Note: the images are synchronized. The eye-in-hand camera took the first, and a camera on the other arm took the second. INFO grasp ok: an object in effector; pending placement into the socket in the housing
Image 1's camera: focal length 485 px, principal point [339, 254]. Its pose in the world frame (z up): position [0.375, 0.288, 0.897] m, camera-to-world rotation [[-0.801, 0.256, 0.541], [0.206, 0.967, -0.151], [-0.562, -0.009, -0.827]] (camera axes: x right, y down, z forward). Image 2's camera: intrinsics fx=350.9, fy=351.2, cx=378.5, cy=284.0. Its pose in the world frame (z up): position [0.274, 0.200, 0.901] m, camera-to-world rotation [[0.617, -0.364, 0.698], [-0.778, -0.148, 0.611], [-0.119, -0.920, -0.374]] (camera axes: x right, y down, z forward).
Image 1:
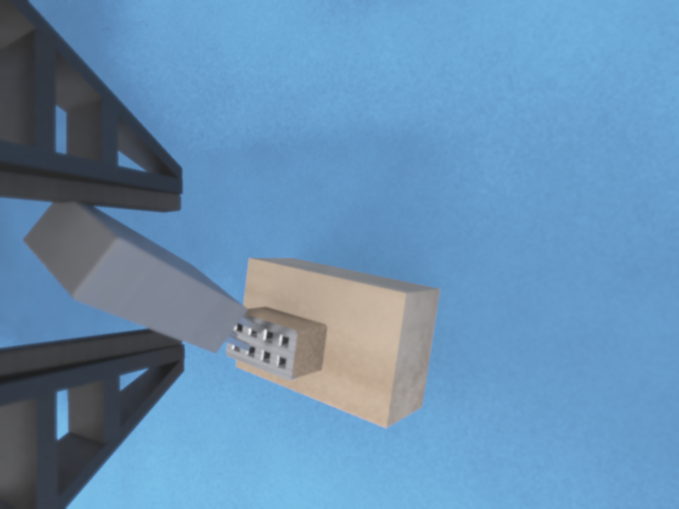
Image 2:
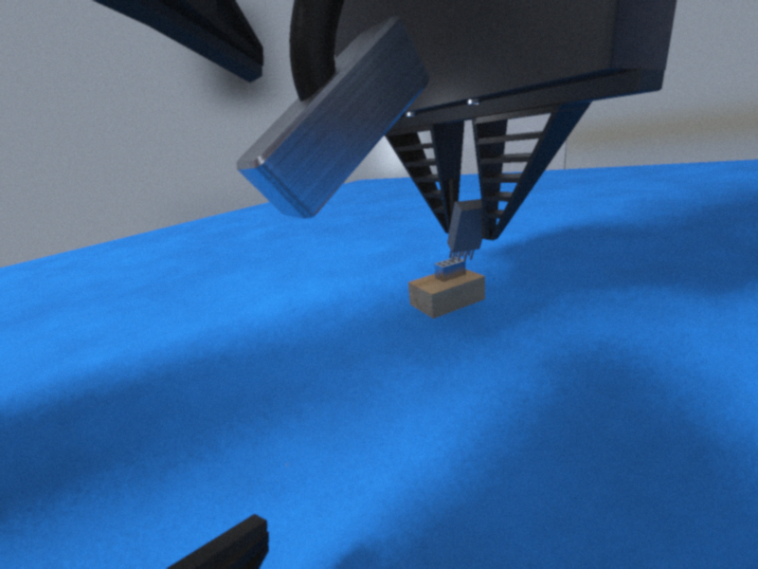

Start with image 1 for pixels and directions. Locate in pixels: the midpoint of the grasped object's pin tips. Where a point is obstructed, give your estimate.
[234, 322]

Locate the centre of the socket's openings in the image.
[259, 343]

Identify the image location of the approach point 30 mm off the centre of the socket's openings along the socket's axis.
[81, 380]

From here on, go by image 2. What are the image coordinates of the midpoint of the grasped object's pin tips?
[460, 258]

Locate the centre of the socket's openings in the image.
[449, 261]

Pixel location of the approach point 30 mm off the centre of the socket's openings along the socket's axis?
[447, 206]

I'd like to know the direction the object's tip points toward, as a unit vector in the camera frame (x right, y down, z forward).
[-0.01, 0.70, 0.71]

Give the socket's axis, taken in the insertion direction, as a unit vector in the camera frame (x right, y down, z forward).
[0.12, 0.92, 0.37]

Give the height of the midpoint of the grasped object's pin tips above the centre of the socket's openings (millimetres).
1.4 mm

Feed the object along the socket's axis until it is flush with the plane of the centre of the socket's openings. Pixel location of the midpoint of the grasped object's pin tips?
[460, 260]

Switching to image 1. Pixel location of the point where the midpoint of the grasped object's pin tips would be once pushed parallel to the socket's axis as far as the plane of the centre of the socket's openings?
[240, 321]

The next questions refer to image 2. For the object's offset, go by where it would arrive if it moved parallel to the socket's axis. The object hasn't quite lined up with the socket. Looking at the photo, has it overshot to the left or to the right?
It has overshot to the right.

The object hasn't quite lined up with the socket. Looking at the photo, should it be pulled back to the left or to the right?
It should be pulled back to the left.

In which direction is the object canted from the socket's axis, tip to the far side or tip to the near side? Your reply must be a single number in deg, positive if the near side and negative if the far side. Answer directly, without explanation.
-22

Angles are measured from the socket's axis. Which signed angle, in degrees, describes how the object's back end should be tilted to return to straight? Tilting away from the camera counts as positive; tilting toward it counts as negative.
+22°

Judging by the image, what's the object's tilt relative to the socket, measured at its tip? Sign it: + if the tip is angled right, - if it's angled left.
-11°

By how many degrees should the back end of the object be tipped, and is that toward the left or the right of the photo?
11°, toward the left.

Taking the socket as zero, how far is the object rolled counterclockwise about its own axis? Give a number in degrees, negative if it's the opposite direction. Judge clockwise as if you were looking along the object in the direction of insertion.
-17

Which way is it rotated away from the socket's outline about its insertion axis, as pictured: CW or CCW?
CW

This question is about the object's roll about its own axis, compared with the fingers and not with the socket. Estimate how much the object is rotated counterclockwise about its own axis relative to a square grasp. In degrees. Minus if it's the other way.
-30
